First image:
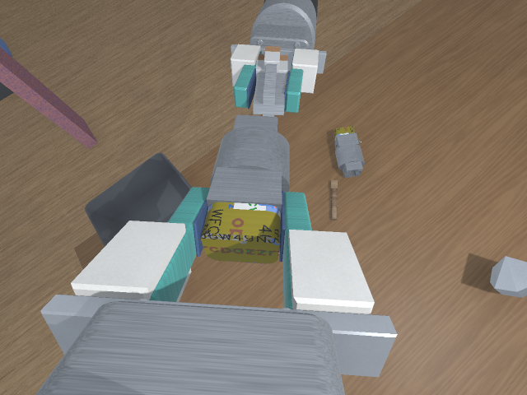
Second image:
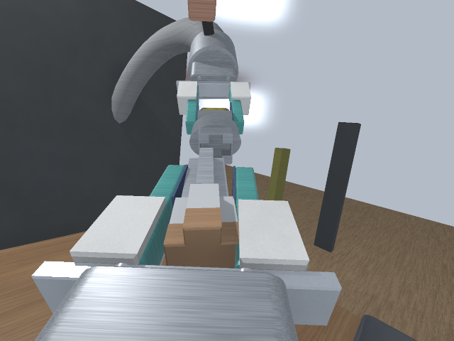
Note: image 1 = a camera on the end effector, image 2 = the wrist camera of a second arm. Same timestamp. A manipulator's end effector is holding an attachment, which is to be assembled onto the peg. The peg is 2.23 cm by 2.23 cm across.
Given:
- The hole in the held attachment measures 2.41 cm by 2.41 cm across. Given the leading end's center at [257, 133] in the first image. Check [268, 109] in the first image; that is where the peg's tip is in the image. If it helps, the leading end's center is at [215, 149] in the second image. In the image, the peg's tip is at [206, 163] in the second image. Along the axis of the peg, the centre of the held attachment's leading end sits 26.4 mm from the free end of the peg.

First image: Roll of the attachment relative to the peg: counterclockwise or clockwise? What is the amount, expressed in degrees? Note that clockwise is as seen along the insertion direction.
0 deg
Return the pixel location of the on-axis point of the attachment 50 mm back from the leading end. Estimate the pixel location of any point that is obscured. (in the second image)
[215, 129]
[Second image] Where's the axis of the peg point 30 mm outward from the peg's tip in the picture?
[207, 146]
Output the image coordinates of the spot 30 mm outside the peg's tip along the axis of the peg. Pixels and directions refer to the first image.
[266, 135]
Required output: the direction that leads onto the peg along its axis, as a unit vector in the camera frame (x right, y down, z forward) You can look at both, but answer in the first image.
[0.06, -0.78, 0.62]
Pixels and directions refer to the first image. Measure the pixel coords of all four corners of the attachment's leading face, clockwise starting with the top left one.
[235, 114], [278, 116], [276, 149], [238, 147]
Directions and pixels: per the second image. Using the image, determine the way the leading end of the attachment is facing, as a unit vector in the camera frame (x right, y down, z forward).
[0.06, 0.48, -0.88]
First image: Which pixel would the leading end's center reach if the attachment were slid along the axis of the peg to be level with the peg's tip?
[259, 110]
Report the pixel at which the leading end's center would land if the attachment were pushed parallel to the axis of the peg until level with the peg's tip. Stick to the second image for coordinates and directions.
[216, 164]
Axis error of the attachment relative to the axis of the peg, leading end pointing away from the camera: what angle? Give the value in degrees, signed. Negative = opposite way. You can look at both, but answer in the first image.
+1
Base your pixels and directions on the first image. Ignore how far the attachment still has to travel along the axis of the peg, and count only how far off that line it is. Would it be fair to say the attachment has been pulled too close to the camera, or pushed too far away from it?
pushed
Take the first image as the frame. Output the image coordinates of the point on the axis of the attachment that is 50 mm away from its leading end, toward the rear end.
[249, 189]
